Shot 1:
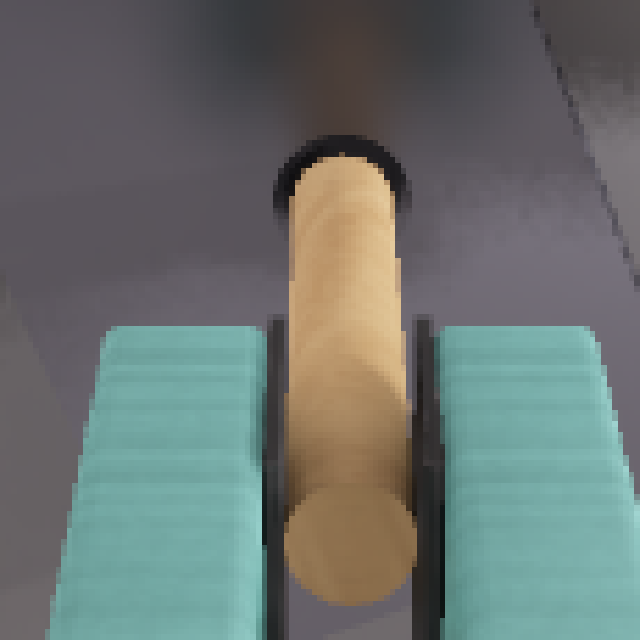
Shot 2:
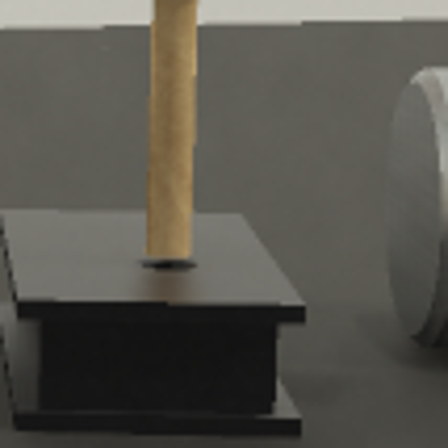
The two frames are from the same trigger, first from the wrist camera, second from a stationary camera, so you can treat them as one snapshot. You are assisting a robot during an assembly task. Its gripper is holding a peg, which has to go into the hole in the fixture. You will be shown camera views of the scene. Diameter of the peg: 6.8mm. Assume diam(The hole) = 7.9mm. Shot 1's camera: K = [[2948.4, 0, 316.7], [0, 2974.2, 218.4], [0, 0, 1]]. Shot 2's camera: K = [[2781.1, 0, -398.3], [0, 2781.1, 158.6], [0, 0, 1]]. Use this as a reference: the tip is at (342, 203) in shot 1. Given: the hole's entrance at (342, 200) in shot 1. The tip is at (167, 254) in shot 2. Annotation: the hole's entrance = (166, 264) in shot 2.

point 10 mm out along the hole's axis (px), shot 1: (343, 248)
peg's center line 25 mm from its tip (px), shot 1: (345, 334)
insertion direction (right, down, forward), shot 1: [0.00, -0.32, 0.95]
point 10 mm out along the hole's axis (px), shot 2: (168, 199)
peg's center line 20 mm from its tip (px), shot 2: (171, 124)
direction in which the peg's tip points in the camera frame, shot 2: [0.00, 0.99, 0.15]
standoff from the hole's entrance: 1.5 mm
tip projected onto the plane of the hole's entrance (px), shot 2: (167, 264)
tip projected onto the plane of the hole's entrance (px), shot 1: (342, 196)
